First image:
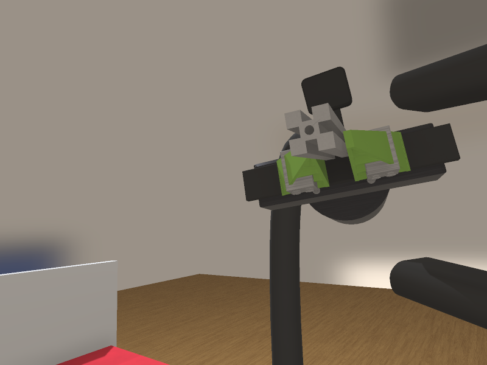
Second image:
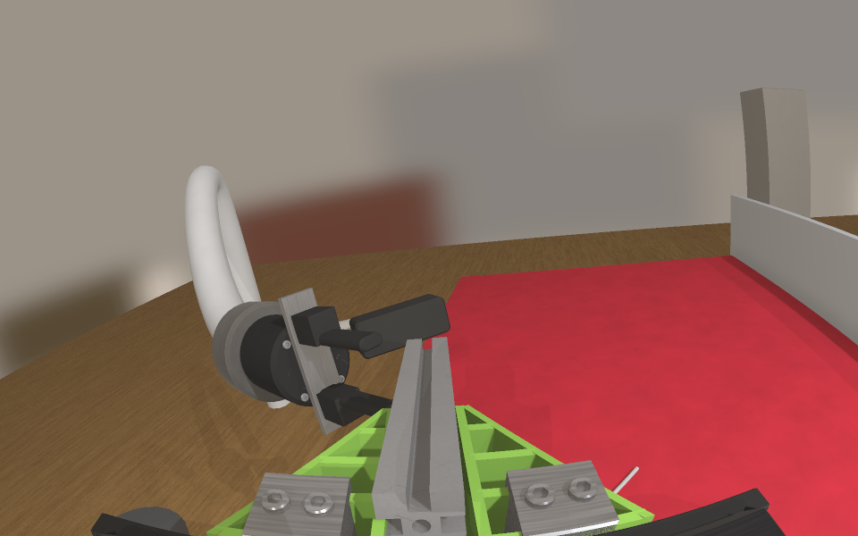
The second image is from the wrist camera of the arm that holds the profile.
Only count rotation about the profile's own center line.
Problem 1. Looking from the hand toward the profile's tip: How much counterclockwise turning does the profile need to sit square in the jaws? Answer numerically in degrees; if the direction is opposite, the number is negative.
-3
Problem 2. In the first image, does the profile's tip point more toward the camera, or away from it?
Toward
